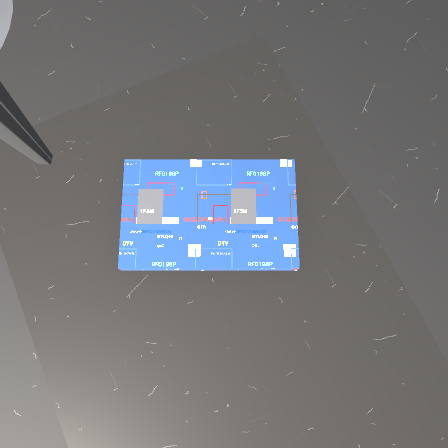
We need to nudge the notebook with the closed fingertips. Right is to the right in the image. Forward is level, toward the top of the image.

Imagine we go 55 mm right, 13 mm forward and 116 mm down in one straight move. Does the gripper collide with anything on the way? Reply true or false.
true
